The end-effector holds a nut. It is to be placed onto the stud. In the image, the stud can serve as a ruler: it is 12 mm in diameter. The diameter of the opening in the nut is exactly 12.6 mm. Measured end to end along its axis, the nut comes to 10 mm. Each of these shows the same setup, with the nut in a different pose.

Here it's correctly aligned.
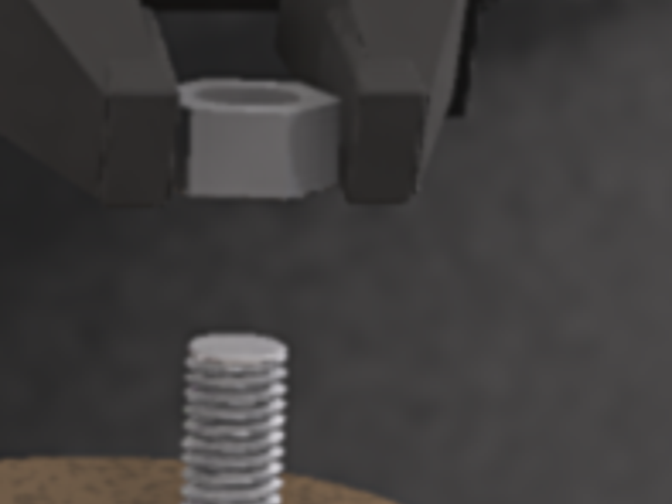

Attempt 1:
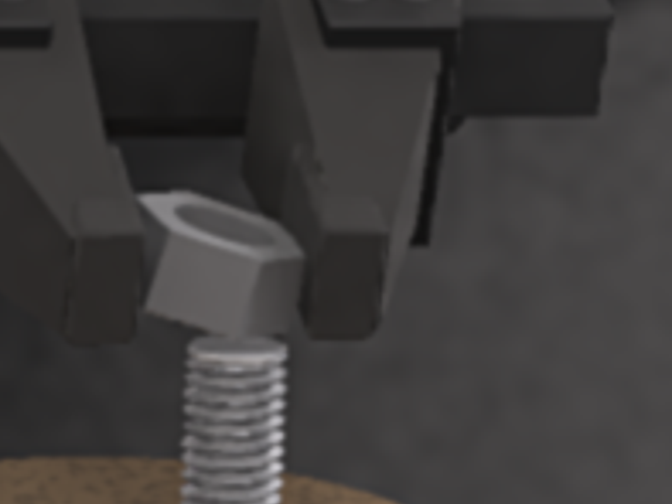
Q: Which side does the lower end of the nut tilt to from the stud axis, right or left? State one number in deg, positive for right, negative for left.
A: -16
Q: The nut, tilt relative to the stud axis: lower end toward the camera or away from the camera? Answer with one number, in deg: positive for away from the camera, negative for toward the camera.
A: 3
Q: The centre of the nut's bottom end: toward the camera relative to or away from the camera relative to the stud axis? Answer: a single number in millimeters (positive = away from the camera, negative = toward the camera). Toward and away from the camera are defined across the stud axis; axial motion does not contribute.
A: 4.7
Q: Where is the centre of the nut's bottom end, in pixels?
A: [197, 305]
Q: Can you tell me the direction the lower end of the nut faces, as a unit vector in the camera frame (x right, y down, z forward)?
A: [-0.32, 0.93, 0.15]
